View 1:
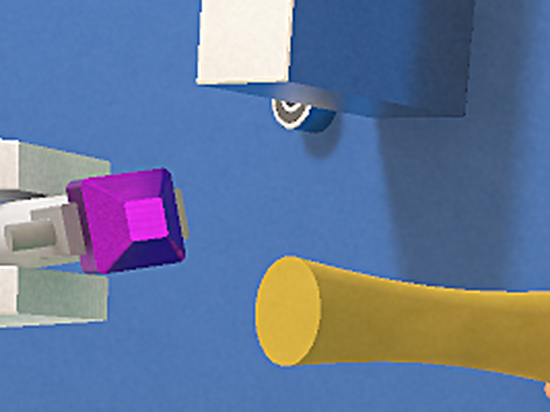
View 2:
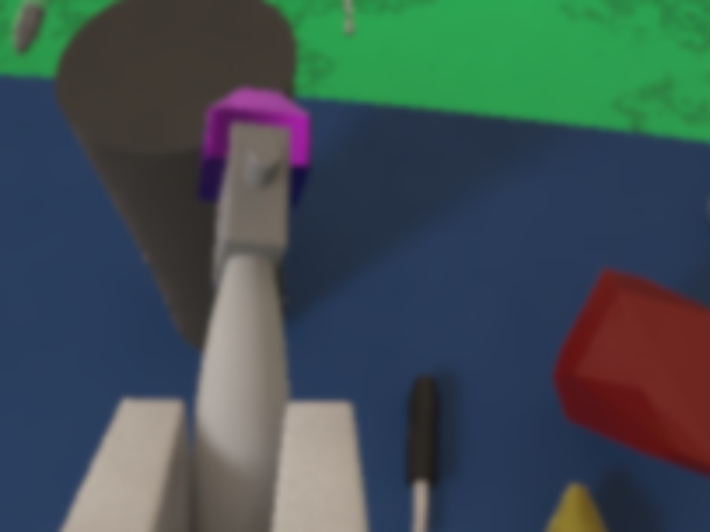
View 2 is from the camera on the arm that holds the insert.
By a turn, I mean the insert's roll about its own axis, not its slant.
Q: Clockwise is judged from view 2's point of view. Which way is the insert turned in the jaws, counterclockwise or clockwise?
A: Clockwise
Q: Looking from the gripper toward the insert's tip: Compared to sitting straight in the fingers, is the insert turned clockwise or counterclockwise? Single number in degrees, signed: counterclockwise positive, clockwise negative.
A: -13
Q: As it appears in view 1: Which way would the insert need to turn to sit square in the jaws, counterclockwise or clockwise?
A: Clockwise
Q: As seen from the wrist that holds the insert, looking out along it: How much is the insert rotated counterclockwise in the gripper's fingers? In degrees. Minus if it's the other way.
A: -13
